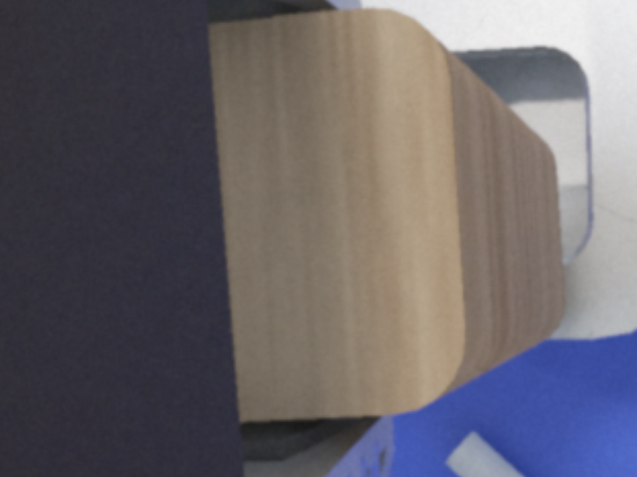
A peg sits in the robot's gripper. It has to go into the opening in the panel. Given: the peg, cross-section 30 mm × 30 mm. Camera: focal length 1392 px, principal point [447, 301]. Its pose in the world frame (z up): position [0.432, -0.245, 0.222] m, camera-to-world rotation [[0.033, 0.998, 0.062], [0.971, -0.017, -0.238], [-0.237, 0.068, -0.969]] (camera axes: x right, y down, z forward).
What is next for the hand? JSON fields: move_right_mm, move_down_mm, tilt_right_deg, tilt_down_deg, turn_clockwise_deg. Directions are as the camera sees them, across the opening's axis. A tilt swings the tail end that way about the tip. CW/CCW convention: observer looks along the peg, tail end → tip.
{"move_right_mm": 0.7, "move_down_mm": -11.9, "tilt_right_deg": -4, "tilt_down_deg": 3, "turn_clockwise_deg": 2}

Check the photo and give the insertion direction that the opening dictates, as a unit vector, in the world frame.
[0.00, 0.00, -1.00]

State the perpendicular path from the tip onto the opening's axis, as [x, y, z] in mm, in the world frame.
[-11.8, 1.1, 0.0]

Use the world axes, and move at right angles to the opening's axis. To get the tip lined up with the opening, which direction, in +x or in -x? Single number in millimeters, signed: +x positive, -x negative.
-11.8

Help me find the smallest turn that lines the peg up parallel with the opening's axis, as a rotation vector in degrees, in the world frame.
[4, 2, 0]

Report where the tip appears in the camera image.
[453, 242]

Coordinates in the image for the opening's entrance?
[482, 160]

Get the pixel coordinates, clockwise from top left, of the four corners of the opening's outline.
[378, 61], [582, 49], [588, 261], [386, 266]

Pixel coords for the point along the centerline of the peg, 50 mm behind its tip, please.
[377, 233]

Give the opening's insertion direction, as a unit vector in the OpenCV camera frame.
[0.24, -0.07, 0.97]

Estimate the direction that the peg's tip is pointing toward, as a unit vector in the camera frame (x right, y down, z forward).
[0.16, -0.02, 0.99]

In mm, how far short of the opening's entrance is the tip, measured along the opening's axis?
Hard to tell from nearly end-on: probably 3 to 25 mm. A look from the side would settle it.

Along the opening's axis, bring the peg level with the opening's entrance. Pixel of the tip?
[477, 239]

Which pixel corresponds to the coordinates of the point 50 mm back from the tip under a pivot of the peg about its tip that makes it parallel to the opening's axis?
[342, 254]

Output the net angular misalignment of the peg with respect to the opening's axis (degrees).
5 degrees
